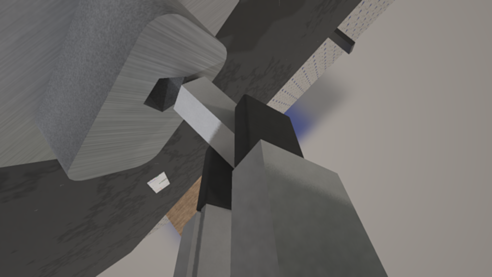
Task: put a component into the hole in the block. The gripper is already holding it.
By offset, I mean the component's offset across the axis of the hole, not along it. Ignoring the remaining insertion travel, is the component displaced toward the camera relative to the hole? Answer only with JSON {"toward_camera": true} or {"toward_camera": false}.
{"toward_camera": false}
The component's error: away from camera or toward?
Away from the camera.
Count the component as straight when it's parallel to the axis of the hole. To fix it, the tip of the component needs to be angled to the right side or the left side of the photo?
It needs to be angled to the right side.
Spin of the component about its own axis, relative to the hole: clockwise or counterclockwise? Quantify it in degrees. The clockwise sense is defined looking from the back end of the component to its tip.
counterclockwise, 14.4°
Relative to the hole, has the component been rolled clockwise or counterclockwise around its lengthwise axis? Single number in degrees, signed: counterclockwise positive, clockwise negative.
14.4
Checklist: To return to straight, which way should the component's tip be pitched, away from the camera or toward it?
The tip should be pitched 2.2° toward the camera.
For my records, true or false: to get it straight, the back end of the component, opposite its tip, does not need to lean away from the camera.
False
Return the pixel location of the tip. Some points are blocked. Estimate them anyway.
[190, 94]
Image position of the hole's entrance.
[168, 94]
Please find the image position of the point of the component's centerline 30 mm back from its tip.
[230, 130]
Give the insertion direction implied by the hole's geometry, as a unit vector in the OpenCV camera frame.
[-0.66, -0.72, 0.21]
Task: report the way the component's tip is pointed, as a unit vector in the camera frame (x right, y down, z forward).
[-0.72, -0.66, 0.23]
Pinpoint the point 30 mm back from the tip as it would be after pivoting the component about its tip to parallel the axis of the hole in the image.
[226, 134]
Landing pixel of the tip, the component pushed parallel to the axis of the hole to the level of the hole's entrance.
[188, 91]
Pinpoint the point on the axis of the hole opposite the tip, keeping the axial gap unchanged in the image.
[171, 97]
